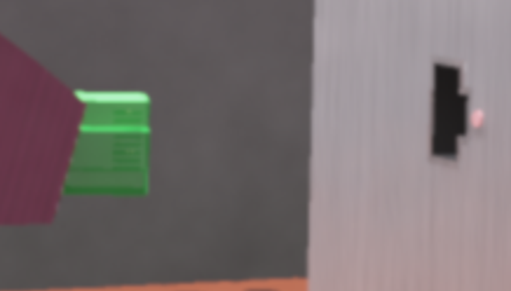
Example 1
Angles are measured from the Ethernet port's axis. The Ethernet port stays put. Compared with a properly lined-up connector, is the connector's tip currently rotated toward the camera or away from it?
The tip is rotated 19° toward the camera.
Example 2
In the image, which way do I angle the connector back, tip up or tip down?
Tip up
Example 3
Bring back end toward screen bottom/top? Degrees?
Toward screen bottom, 3°
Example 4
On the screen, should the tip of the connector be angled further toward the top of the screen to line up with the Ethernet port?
Yes
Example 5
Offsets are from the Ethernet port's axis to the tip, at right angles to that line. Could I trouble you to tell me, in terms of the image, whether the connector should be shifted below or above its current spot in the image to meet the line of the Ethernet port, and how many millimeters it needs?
Above, 3 mm
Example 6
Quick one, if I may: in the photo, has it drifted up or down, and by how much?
Down, 3 mm
